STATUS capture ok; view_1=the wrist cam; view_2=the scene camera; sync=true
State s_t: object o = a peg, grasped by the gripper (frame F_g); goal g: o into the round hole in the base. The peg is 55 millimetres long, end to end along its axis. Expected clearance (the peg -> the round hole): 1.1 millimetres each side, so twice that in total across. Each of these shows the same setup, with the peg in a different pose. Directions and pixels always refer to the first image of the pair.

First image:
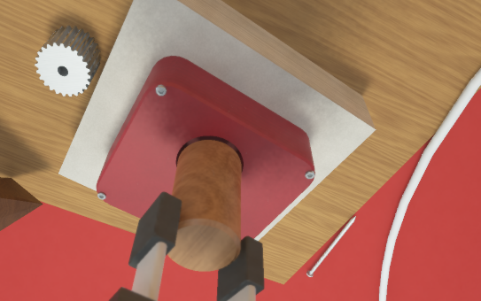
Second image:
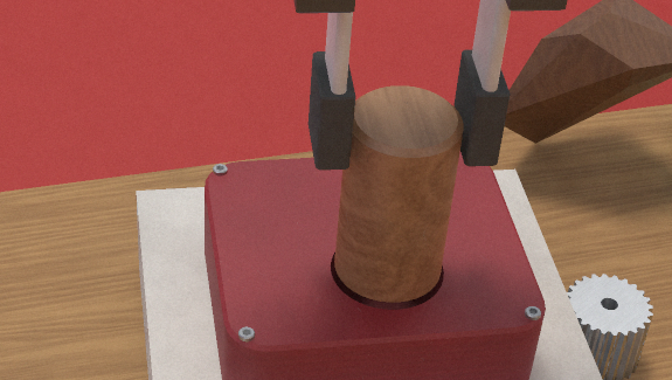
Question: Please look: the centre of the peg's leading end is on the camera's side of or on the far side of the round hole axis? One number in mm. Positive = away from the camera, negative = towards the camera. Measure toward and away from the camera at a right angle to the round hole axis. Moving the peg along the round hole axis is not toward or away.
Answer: 0.0

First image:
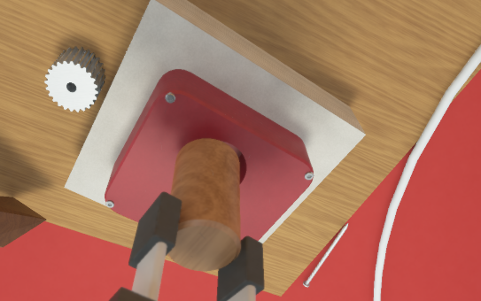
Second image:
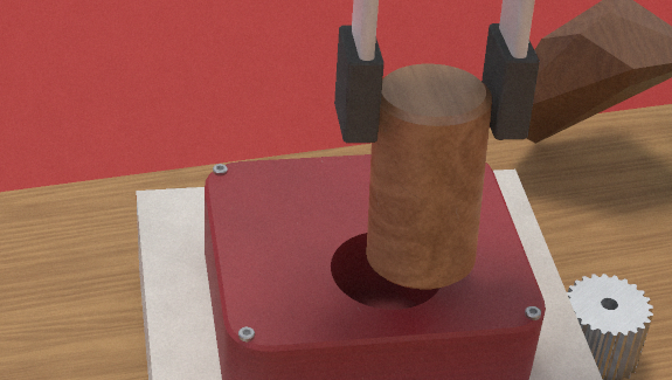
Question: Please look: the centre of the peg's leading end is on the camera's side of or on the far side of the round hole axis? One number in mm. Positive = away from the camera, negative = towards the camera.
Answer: -9.0

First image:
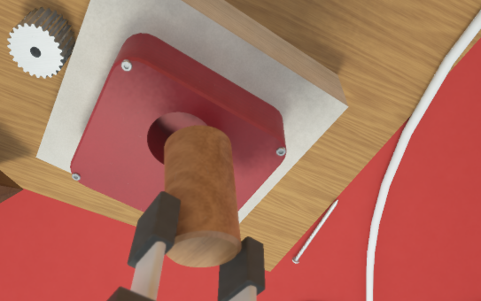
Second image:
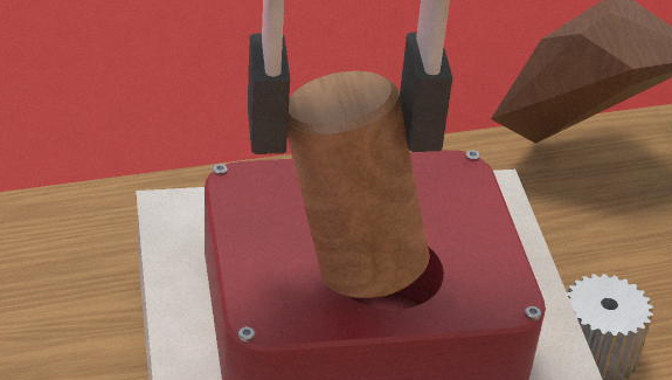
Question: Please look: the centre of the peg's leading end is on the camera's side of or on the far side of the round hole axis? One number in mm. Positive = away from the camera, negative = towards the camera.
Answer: -5.8

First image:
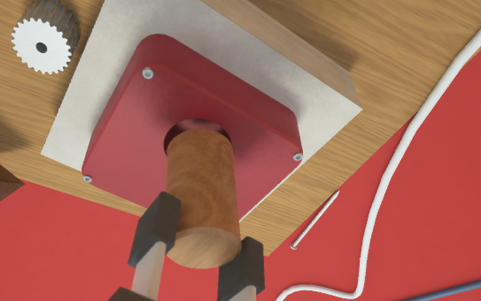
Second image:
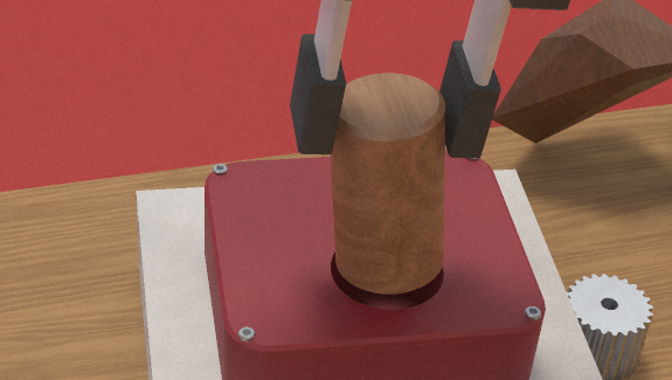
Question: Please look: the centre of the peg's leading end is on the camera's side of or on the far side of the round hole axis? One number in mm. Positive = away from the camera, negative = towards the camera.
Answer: -1.8
